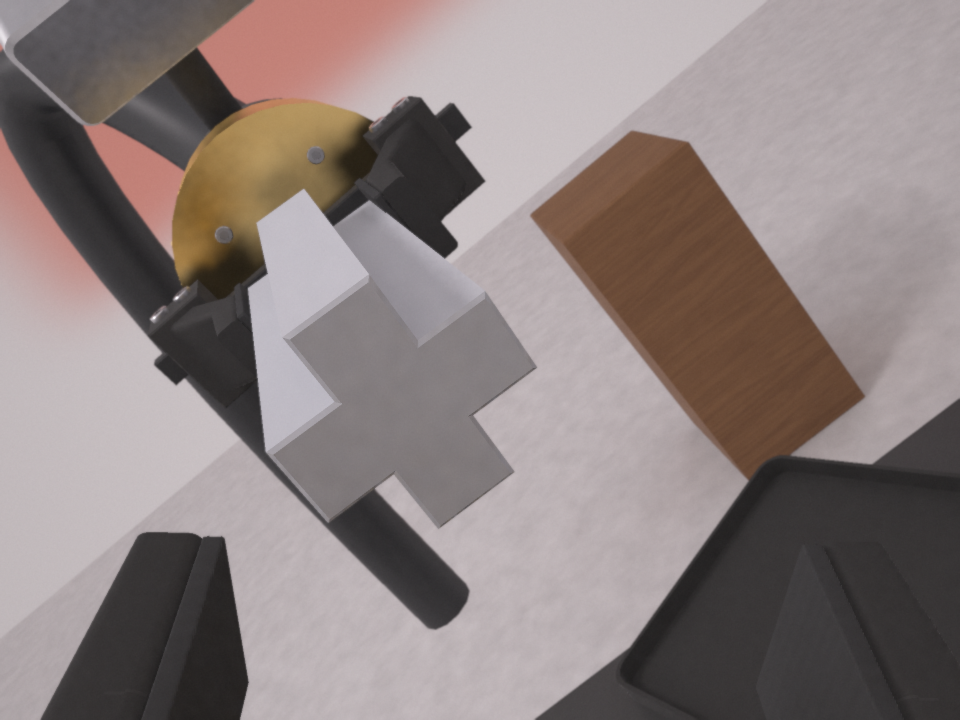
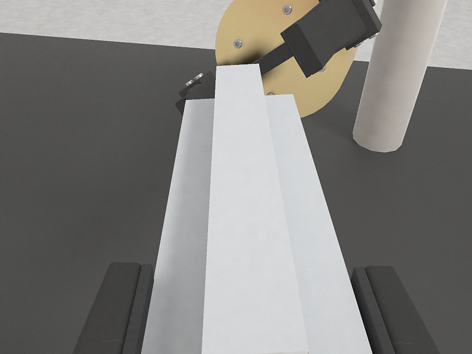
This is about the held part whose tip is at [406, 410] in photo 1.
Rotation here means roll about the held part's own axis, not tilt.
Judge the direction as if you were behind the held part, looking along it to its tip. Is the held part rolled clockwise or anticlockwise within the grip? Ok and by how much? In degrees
5° anticlockwise

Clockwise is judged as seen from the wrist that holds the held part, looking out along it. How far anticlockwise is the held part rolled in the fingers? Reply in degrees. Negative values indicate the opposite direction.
5
